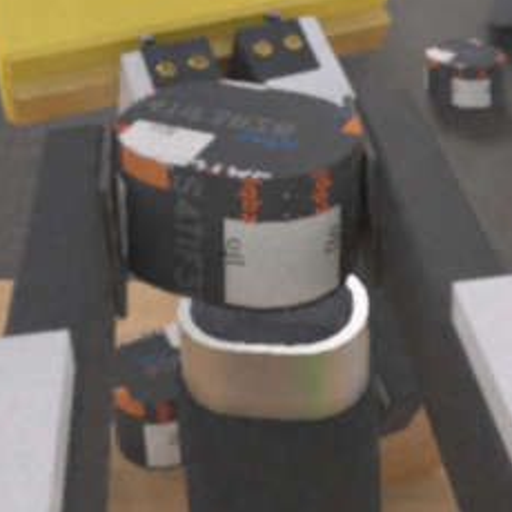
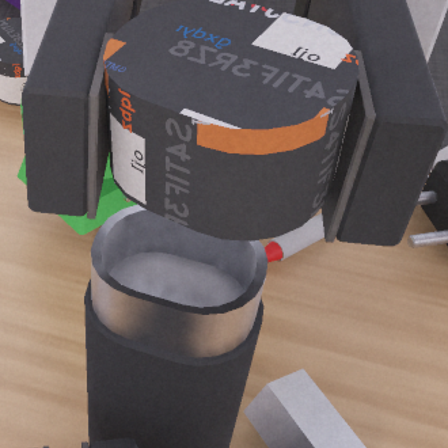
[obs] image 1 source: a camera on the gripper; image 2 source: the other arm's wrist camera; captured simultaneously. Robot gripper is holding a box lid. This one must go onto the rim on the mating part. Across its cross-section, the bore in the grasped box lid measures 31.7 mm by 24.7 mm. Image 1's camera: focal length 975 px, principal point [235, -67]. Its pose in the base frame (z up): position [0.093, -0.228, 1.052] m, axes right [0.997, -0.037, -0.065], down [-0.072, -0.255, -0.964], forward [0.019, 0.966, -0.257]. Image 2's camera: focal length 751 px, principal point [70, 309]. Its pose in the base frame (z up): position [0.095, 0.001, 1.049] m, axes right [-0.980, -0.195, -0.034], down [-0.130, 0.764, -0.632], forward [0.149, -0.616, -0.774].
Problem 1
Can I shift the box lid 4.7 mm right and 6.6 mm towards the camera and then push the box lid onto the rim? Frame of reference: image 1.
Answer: No. That move goes the wrong way. Swing the box lid's back end 3.2° left, pivoting on its bottom. Turn it 14.8° counterclockwise, as seen from its back end. Shift the box lid 4.7 mm right and 6.6 mm away from the camera. Then slide it straight on.
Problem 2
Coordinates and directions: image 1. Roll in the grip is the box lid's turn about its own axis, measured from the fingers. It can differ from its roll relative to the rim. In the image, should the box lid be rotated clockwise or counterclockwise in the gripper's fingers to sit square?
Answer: counterclockwise
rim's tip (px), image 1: [272, 303]
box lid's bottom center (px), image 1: [238, 249]
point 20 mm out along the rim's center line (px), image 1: [264, 192]
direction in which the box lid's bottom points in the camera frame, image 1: [0.01, 0.97, 0.25]
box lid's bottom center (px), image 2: [218, 169]
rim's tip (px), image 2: [178, 255]
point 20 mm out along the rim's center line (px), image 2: [188, 166]
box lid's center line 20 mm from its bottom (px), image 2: [226, 61]
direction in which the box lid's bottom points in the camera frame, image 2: [0.09, 0.63, 0.77]
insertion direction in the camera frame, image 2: [0.03, 0.63, 0.77]
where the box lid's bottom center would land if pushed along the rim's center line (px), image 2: [208, 232]
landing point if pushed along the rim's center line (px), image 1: [244, 331]
